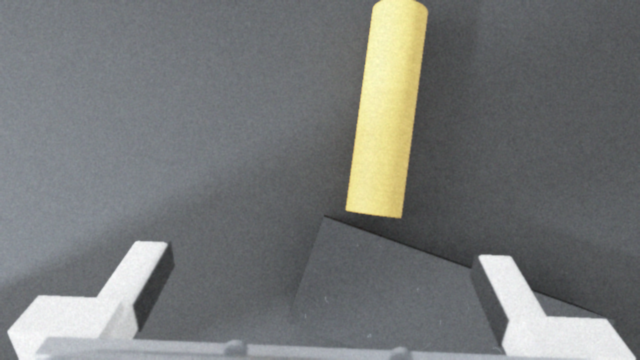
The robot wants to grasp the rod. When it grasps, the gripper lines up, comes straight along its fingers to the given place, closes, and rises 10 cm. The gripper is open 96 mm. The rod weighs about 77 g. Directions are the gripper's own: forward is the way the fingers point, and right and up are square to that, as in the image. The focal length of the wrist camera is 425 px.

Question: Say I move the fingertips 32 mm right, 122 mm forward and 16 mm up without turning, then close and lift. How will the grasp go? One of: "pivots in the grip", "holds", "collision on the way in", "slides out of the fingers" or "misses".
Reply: holds

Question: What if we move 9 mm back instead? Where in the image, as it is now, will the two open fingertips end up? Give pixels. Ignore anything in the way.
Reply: [163, 272] and [480, 285]

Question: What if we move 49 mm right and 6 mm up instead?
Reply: [325, 243] and [633, 256]

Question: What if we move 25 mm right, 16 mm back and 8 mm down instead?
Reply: [241, 311] and [568, 325]

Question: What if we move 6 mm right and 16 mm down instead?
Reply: [198, 291] and [482, 303]

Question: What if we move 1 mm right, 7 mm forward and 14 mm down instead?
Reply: [187, 273] and [462, 284]

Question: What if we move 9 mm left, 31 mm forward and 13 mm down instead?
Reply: [179, 231] and [419, 240]
